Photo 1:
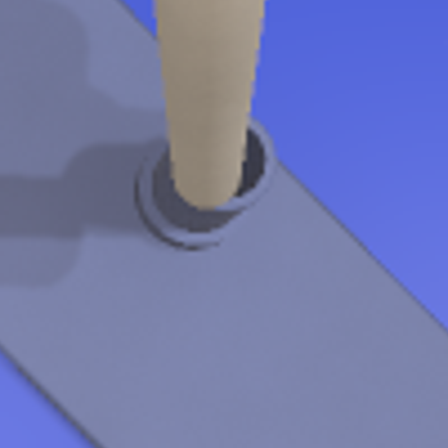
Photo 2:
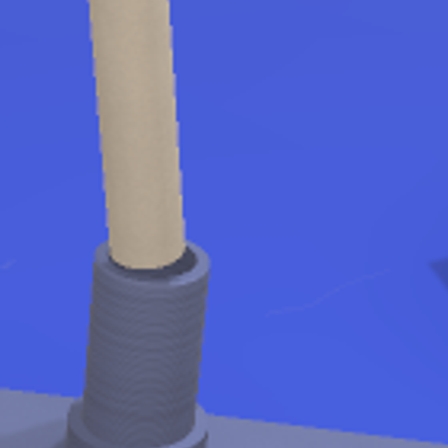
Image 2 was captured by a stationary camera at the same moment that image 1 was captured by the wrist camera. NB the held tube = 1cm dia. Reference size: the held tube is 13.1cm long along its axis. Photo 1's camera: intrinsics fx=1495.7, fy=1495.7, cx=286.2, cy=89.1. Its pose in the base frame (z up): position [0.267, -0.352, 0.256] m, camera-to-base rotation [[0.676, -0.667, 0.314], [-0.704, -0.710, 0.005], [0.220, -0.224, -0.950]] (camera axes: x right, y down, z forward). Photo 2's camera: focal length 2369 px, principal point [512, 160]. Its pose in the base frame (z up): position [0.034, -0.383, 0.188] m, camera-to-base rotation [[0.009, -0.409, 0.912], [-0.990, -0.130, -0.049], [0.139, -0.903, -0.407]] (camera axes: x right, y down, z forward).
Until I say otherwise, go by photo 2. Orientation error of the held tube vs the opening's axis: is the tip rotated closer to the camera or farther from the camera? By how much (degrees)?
farther, 6°

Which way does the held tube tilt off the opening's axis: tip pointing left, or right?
right

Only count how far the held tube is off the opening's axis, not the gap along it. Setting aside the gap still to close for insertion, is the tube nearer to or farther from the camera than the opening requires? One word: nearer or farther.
nearer

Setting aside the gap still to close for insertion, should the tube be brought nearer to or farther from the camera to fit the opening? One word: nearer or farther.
farther

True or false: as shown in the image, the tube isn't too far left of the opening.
False

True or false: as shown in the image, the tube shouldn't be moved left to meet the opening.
True
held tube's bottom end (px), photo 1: [206, 174]
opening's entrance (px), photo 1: [226, 158]
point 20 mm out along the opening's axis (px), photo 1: [252, 132]
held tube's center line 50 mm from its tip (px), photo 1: [208, 98]
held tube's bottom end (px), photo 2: [147, 248]
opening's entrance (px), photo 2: [152, 256]
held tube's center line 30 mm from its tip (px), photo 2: [132, 52]
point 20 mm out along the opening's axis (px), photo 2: [164, 124]
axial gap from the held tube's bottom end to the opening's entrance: 3.6 mm
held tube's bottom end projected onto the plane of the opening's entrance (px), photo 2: [145, 272]
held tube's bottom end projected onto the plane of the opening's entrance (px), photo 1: [202, 178]

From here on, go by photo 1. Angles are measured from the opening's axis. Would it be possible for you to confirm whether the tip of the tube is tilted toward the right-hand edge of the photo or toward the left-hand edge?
It is tilted toward the right-hand edge.
